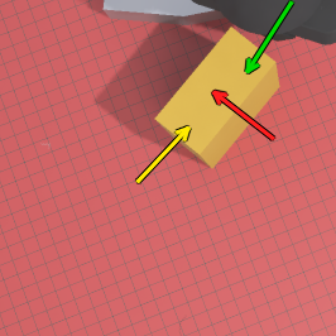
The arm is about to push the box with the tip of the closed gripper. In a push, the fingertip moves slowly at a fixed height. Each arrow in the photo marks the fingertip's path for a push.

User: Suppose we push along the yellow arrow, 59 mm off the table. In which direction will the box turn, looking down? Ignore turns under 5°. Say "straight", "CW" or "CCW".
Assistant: straight
